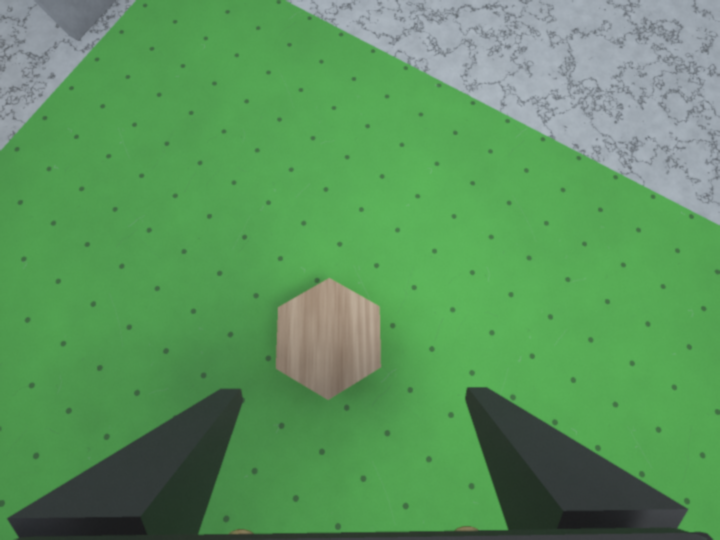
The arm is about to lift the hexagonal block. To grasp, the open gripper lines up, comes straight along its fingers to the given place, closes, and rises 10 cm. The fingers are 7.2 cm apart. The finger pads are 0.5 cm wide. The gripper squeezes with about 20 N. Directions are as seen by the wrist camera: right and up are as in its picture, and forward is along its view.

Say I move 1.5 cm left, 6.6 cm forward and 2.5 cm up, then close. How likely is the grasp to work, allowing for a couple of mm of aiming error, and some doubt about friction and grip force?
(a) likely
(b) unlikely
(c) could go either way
c

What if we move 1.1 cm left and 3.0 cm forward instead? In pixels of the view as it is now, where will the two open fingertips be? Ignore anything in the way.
(244, 364) and (414, 363)

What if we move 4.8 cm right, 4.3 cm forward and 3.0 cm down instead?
(381, 420) and (534, 419)

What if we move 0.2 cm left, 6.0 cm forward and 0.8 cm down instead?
(283, 360) and (420, 360)

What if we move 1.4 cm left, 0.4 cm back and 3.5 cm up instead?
(192, 286) and (427, 286)
